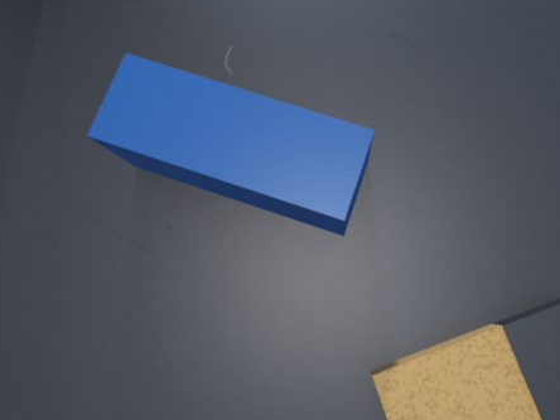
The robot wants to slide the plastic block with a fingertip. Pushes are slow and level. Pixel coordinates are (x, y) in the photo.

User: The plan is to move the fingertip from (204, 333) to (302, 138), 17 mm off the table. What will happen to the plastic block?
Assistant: It slides, and turns counterclockwise by about 45° (seen from above).
